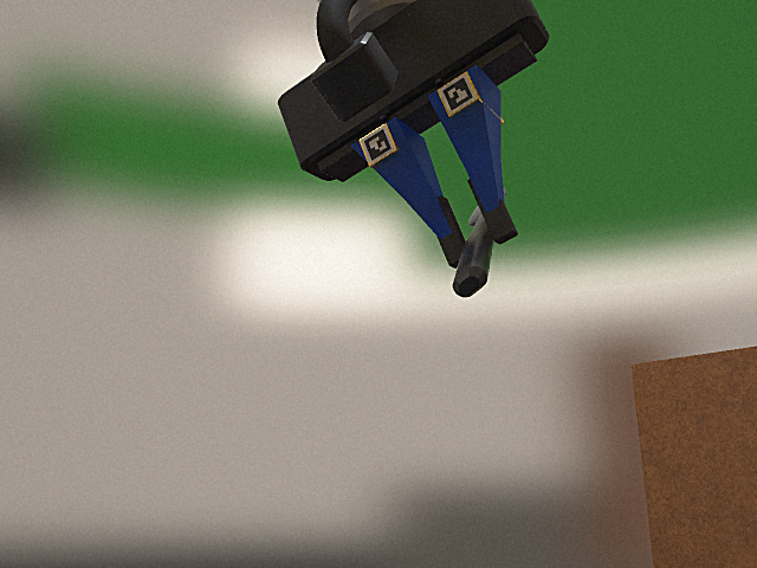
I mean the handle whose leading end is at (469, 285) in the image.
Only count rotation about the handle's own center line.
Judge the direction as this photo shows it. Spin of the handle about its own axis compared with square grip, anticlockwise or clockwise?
anticlockwise
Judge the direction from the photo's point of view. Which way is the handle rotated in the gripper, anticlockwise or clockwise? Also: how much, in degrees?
11° anticlockwise
